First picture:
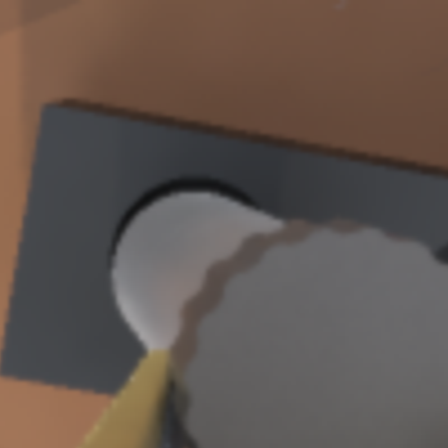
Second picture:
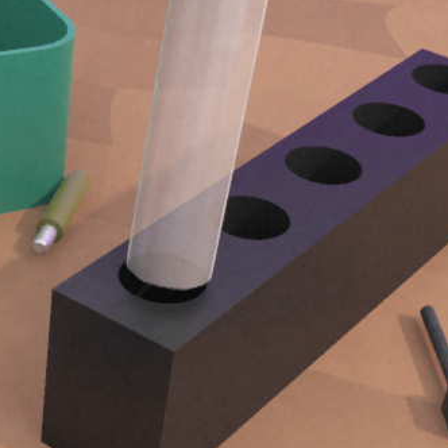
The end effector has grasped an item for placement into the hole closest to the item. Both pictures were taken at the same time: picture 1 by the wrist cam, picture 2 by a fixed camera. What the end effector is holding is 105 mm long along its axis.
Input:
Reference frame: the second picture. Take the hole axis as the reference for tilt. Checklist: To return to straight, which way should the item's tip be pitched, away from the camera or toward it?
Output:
The tip should be pitched 7° away from the camera.

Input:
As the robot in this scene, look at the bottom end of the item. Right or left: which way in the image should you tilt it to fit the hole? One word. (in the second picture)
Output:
right

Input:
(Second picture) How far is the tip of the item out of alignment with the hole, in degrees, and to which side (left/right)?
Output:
2 degrees, left

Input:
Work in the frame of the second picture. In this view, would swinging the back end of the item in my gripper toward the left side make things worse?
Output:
No

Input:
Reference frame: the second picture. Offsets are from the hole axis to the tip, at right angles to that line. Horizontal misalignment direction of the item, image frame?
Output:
right

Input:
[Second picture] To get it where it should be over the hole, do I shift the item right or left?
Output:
left

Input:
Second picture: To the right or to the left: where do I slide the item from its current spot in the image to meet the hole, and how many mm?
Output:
To the left, 1.2 mm
